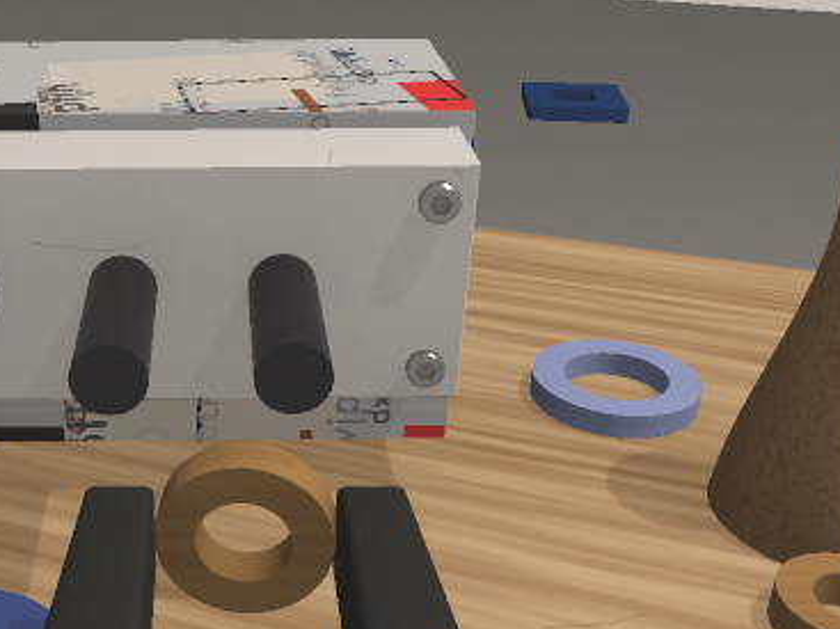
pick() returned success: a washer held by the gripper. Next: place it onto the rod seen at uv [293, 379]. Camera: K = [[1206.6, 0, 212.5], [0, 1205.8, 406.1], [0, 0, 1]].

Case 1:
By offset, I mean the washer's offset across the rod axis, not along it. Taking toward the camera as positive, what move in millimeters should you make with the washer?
7.8 mm

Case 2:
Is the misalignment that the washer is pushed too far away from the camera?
Yes

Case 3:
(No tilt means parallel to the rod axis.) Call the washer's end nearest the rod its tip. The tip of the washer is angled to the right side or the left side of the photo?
It is angled to the right side.

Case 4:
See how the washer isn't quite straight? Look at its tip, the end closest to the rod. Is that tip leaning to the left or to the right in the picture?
Right

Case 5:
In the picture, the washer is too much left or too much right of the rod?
Too much left

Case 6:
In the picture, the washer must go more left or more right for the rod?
More right

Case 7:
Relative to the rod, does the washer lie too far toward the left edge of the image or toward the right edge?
It lies too far toward the left edge.
